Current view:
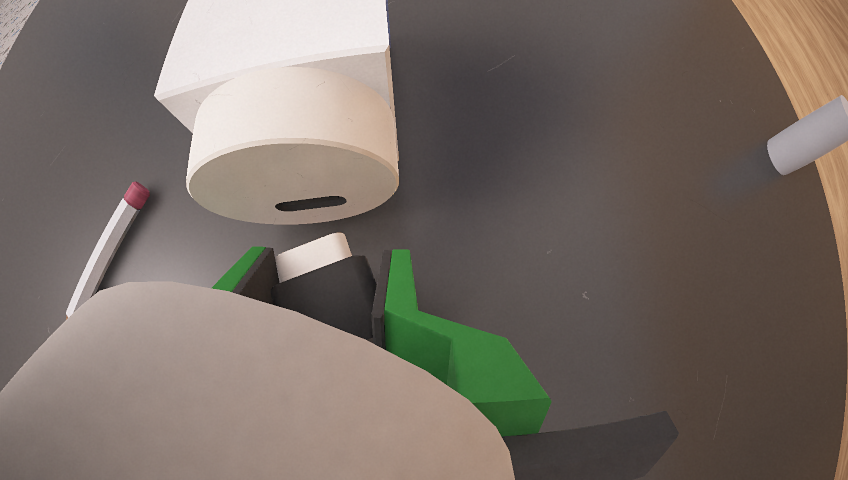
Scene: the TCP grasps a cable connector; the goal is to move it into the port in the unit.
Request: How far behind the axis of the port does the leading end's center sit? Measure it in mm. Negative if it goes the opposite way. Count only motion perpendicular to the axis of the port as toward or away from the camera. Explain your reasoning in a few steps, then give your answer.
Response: Leading end at [309, 246], port at [310, 204]
Gap along the axis ≈ 11.7 mm
Pushed straight in, it lands at [308, 203]
Its miss has a component of 0.7 px toward the viewer
Scale that way ≈ 1.27 px/mm
Offset = 0.7 / 1.27 = 0.6 mm
=> -0.6
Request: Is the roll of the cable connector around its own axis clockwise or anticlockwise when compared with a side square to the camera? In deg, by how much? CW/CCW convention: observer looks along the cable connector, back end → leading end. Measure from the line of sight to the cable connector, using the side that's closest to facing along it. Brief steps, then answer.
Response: Across its leading end, its midline runs from [276, 259] to [344, 233]
Square to the camera, that would run from [274, 257] to [344, 235]
So it's rolled about 12° anticlockwise
=> 12 degrees anticlockwise
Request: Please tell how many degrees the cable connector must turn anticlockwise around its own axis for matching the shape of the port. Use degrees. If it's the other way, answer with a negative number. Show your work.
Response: Across its leading end, its midline runs from [276, 259] to [344, 233]
Matched to the port, that would run from [276, 259] to [344, 233]
So it's rolled about 0°
=> 0
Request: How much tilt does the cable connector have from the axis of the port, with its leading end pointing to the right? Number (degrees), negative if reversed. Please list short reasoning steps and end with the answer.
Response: Leading end at [309, 246]
20 mm back along its center line: [334, 321]
If it were straight, that would be at [314, 325]
The difference has a component of 19.6 px to the right
At about 4.01 px/mm, that's 19.6 / 4.01 = 4.9 mm
Its back end leans asin(4.9 / 20) = 14° that way, so its leading end points to the left
=> -14
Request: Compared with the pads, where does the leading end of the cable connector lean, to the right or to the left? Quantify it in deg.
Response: 22 degrees left
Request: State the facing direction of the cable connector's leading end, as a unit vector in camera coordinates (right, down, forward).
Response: [-0.36, -0.91, 0.20]
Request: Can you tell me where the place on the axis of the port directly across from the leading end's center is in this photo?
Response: [311, 247]
